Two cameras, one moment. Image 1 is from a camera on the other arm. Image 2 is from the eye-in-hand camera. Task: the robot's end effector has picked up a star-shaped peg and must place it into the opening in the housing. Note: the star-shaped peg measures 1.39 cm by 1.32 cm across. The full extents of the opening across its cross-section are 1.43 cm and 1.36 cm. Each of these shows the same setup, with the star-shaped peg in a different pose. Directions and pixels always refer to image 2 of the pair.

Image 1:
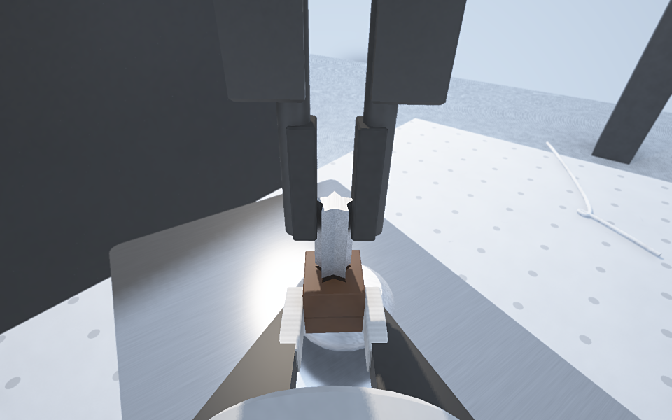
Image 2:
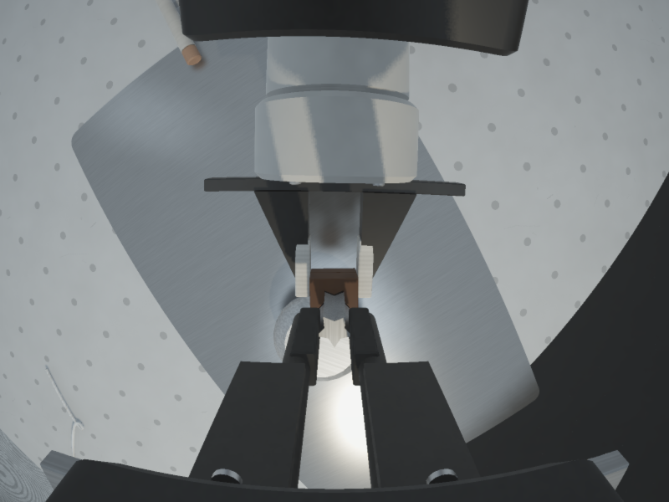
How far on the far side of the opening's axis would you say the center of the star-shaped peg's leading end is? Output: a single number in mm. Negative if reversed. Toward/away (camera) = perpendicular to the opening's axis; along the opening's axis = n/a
0.0
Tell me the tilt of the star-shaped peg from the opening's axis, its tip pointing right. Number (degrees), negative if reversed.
1
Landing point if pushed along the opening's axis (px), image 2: (334, 303)
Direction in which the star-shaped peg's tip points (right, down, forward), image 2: [0.00, -0.22, 0.98]

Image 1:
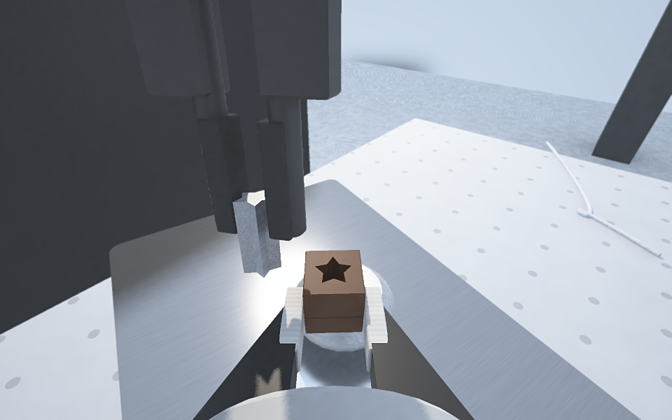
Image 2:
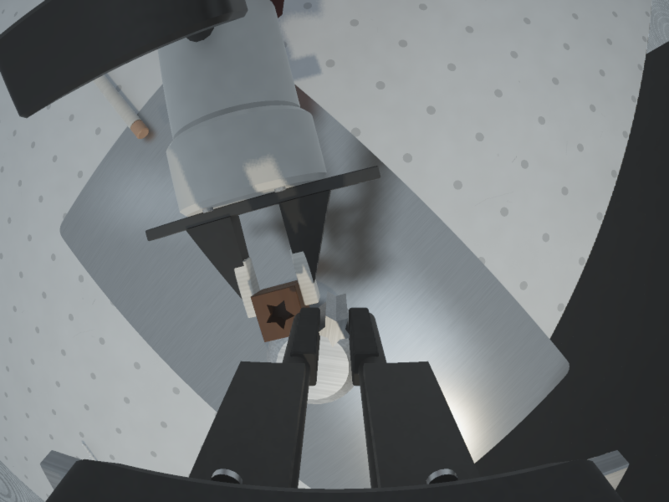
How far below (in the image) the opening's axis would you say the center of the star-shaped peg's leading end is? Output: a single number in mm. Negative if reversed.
-5.7
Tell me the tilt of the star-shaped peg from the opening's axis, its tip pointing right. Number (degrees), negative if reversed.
-3
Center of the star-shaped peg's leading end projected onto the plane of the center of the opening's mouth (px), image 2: (334, 303)
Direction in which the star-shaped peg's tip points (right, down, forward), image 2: [0.00, -0.22, 0.98]

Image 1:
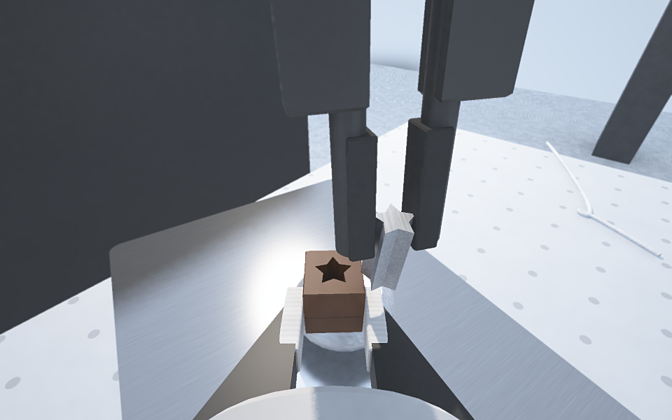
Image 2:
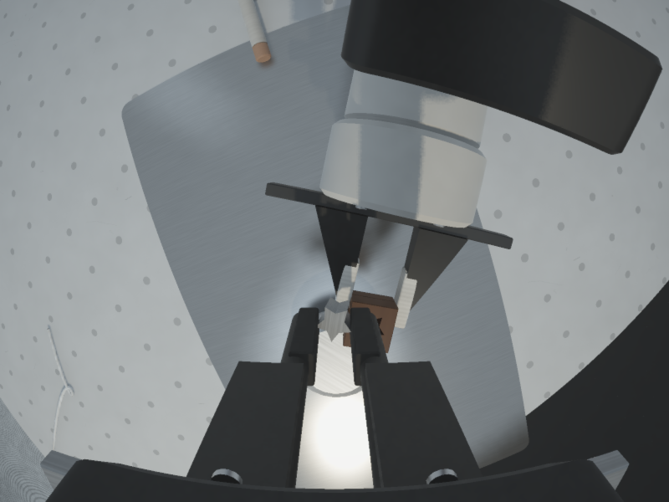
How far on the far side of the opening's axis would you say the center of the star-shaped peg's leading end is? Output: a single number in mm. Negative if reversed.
-10.6
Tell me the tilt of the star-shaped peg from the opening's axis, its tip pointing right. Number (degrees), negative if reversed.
1
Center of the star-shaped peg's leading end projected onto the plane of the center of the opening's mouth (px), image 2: (338, 309)
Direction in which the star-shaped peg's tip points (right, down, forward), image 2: [0.06, -0.01, 1.00]

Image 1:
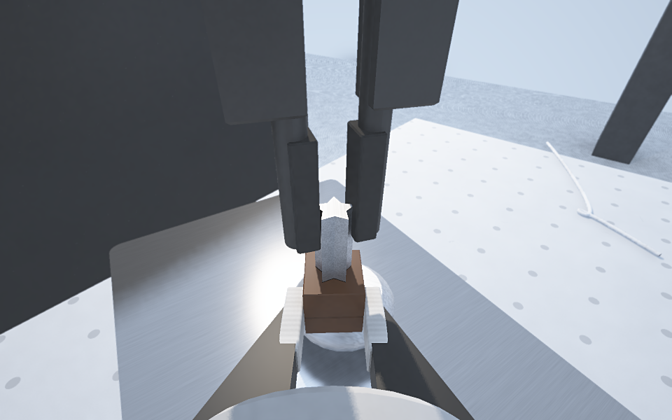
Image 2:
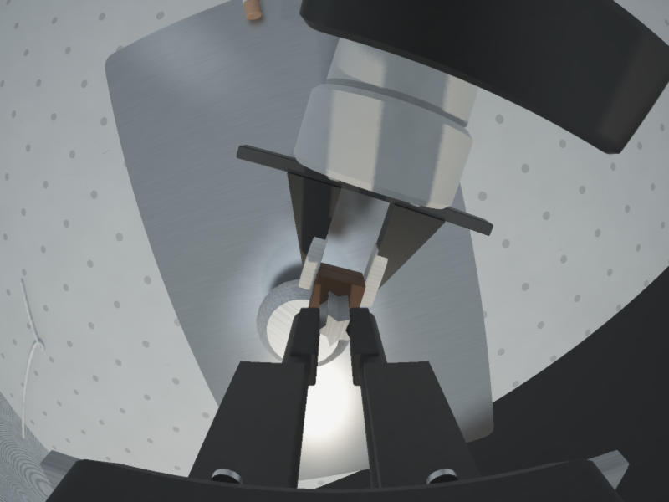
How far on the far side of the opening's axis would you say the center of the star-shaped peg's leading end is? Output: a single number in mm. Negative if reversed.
0.0
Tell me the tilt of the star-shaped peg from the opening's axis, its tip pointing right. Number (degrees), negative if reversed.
0
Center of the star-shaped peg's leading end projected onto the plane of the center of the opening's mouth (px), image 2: (335, 304)
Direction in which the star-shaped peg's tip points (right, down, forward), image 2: [0.01, -0.22, 0.98]

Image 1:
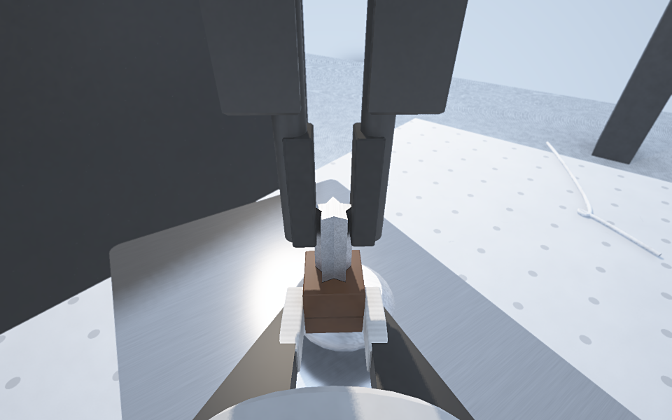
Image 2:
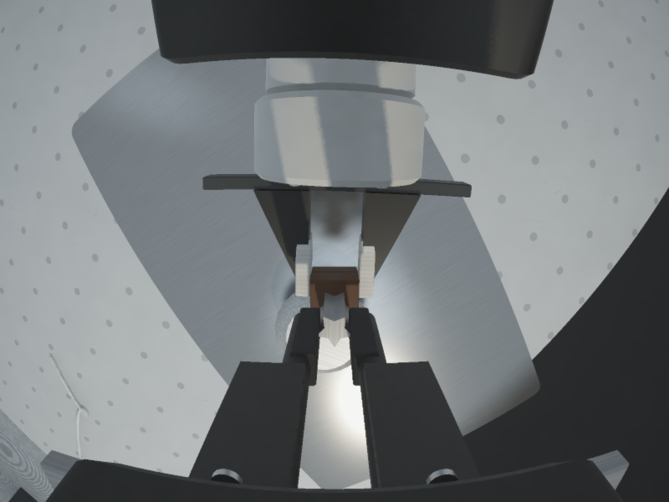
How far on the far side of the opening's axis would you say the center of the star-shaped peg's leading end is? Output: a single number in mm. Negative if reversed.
0.0
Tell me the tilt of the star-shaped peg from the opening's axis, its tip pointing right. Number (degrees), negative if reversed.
0
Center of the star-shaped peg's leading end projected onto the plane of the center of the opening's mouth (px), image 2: (334, 304)
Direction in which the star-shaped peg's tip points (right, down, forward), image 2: [0.00, -0.22, 0.98]

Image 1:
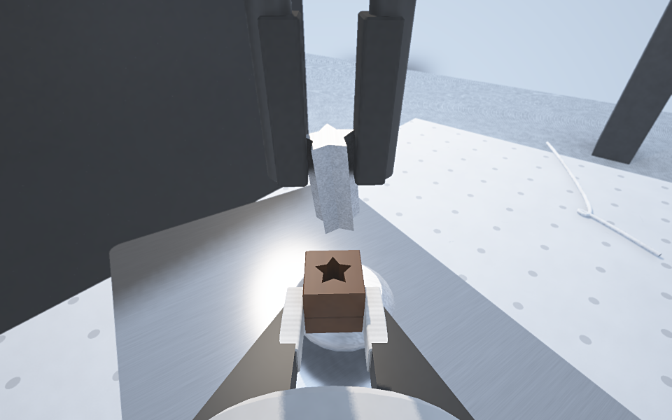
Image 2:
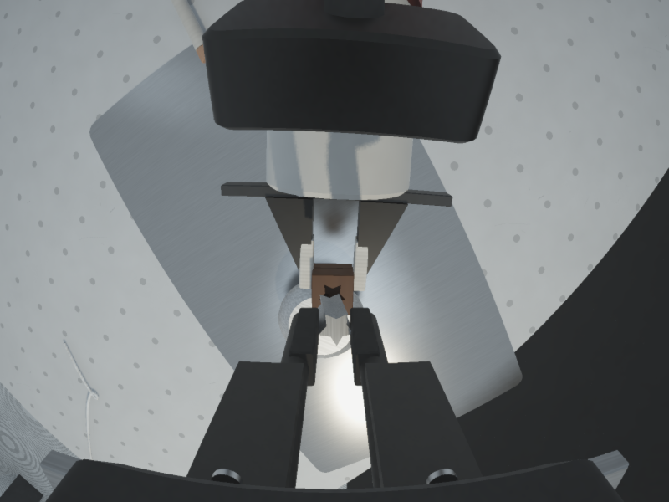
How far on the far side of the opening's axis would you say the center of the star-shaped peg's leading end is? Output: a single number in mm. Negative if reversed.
-5.7
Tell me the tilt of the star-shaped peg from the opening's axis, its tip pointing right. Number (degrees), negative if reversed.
-6
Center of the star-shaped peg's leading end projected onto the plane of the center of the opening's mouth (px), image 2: (330, 285)
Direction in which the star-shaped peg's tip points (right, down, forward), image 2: [-0.11, -0.16, 0.98]
